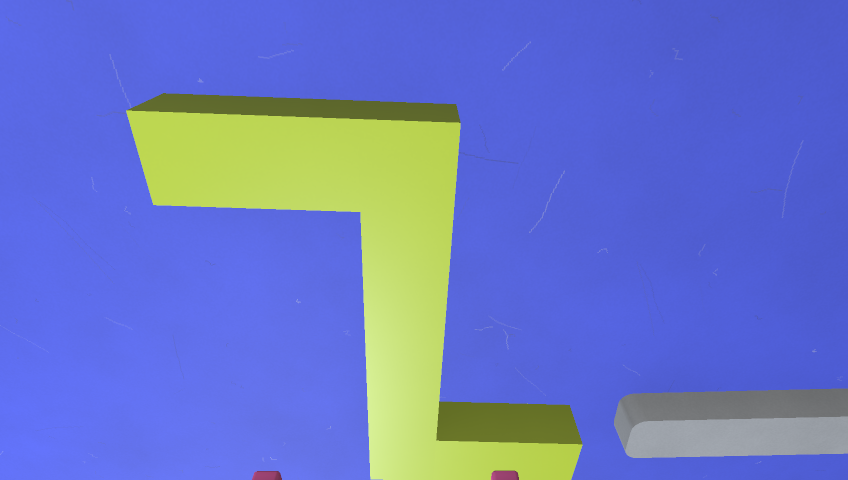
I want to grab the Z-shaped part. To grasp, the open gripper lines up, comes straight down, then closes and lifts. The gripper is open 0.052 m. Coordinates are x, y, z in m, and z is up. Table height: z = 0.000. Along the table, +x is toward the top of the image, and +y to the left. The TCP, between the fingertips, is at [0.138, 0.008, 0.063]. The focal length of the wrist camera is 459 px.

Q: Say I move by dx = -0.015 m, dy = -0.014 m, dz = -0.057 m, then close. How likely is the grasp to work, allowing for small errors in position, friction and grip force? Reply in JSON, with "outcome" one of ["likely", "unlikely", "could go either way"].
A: {"outcome": "could go either way"}
